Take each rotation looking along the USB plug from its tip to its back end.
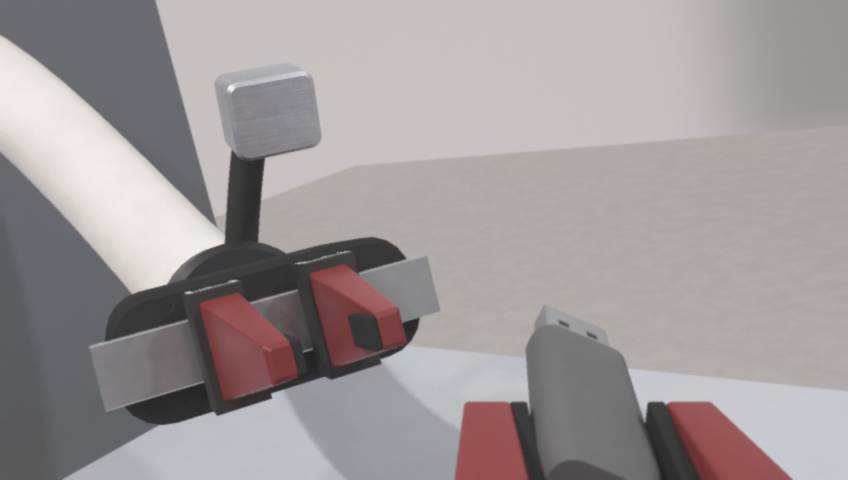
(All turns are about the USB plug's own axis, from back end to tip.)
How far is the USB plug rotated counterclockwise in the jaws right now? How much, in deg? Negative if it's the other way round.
+23
